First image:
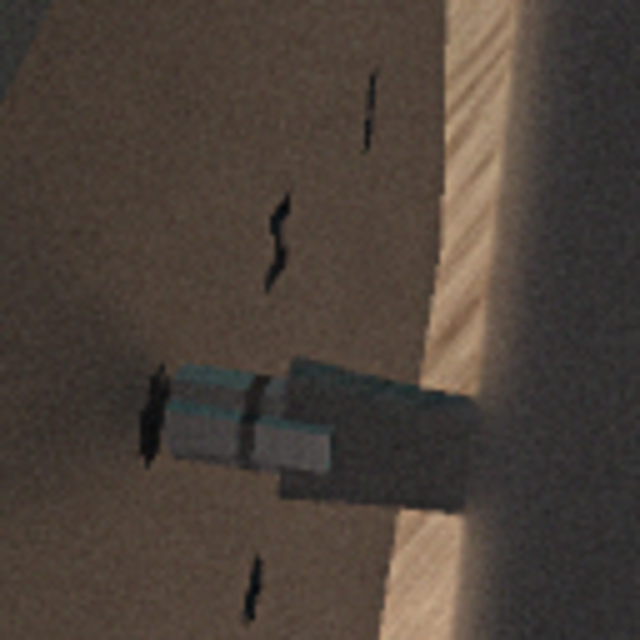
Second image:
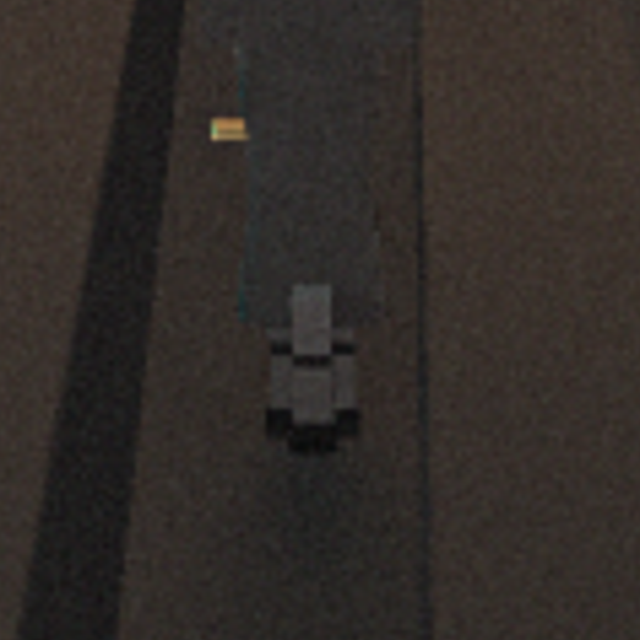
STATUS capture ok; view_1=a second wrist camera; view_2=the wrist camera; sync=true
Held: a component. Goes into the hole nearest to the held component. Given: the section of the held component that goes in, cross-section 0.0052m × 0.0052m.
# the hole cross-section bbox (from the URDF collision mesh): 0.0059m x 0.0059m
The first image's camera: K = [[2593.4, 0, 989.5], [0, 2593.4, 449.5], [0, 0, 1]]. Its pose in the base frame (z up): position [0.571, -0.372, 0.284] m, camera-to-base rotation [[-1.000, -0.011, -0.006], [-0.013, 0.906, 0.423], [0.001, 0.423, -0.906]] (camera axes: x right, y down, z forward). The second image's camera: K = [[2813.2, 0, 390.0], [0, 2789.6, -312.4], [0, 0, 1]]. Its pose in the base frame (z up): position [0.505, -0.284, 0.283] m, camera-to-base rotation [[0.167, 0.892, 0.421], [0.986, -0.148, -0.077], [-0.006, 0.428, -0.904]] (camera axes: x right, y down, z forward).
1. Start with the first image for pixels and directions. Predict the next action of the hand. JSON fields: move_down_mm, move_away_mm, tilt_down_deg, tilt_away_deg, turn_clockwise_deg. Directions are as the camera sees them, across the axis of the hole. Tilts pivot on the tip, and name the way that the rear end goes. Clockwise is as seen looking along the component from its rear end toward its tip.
{"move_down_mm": 0.6, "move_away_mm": -1.2, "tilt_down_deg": 0, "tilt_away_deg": 0, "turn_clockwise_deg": 0}
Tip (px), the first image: (175, 409)
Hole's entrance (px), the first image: (154, 416)
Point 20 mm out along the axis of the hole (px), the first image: (496, 471)
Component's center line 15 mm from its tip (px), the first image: (430, 450)
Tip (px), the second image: (314, 396)
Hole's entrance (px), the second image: (313, 421)
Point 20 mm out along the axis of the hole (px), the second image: (309, 154)
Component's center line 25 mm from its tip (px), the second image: (309, 59)
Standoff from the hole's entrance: 0.9 mm
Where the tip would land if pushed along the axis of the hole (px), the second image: (314, 407)
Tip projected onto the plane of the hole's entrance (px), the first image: (160, 407)
